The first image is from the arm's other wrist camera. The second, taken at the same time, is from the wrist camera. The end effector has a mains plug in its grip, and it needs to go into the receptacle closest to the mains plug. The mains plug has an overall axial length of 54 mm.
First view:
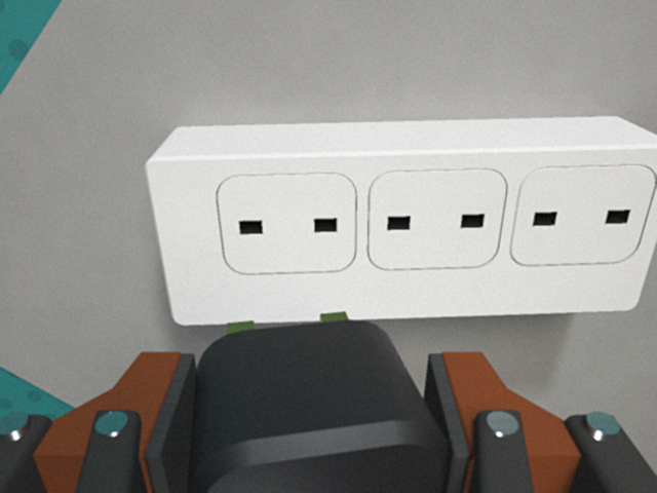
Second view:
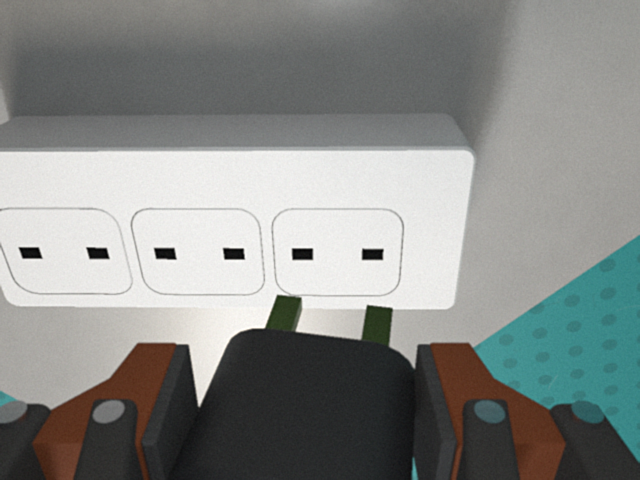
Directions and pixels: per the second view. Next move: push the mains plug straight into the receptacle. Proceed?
Not yet. Swing the mains plug's back end 8° to the right and 6° nearer to the camera, pivoting on its leading end. Shift the mains plug 0.7 mm to the right and 8.2 mm further from the camera. Then push it straight in.
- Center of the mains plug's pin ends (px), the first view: (287, 323)
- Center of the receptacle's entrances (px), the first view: (288, 226)
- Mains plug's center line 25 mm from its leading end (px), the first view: (301, 386)
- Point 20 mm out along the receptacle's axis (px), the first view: (285, 258)
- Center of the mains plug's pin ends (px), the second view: (334, 305)
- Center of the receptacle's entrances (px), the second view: (337, 254)
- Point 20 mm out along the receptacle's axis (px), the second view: (337, 291)
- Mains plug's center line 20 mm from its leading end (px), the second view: (319, 369)
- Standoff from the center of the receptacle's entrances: 37.1 mm
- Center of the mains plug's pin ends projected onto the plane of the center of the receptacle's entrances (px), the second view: (335, 231)
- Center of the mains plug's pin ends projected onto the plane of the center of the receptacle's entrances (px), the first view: (291, 250)
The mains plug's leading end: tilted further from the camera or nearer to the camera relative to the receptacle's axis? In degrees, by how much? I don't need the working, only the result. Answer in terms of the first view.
7° further
